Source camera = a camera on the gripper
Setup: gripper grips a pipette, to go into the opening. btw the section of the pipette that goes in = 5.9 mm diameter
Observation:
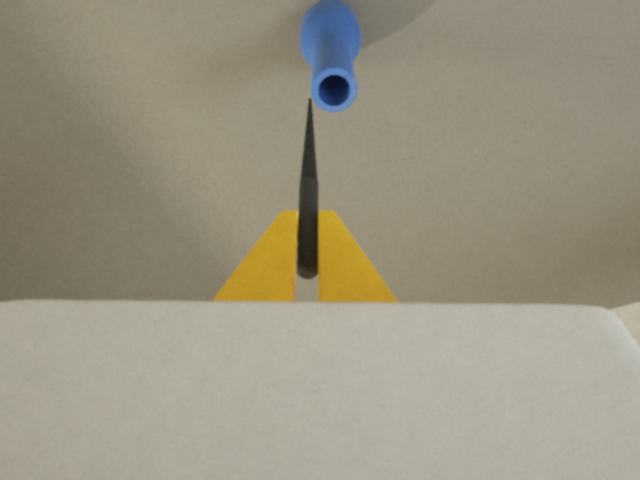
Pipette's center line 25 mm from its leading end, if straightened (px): (309, 127)
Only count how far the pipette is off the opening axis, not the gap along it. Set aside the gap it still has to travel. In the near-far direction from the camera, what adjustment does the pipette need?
Move it nearer the camera.
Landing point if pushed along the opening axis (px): (310, 93)
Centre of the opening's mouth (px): (334, 90)
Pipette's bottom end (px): (310, 99)
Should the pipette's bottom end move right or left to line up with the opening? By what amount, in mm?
9.6 mm right
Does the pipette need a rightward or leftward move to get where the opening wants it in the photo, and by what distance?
Rightward, 9.6 mm
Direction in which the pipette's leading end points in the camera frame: [0.00, -0.79, 0.61]
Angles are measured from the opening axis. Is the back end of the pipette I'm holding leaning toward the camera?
No.
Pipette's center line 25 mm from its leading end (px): (309, 141)
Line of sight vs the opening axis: 21.5°
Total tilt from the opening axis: 12.8°
